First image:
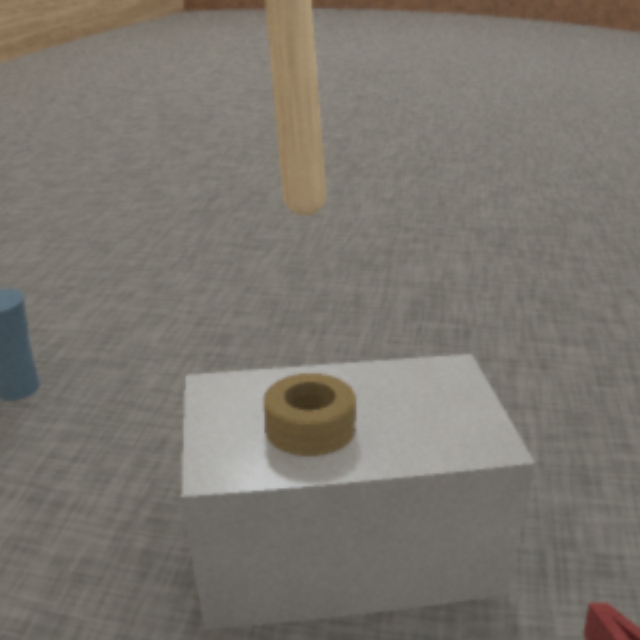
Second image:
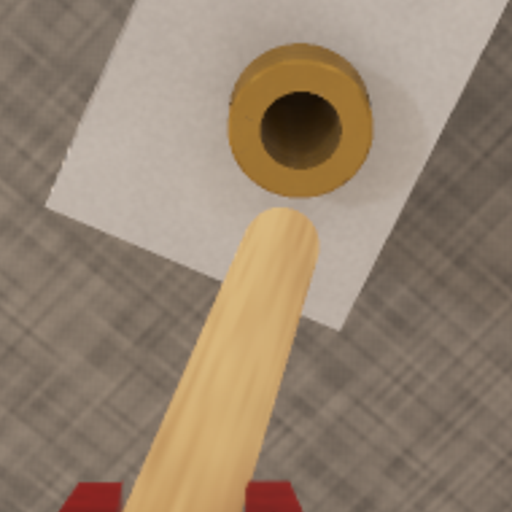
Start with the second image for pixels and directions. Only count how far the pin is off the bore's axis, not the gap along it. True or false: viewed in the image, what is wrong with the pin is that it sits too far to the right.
False

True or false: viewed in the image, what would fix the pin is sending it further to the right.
True

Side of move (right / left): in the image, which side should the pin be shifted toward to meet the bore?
Right

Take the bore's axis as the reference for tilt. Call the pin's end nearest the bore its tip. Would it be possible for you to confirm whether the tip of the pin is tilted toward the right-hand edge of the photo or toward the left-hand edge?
It is tilted toward the right-hand edge.

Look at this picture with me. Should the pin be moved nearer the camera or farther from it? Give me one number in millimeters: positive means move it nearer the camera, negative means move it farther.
-1 mm

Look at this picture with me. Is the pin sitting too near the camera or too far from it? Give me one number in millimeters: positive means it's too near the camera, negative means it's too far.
+1 mm
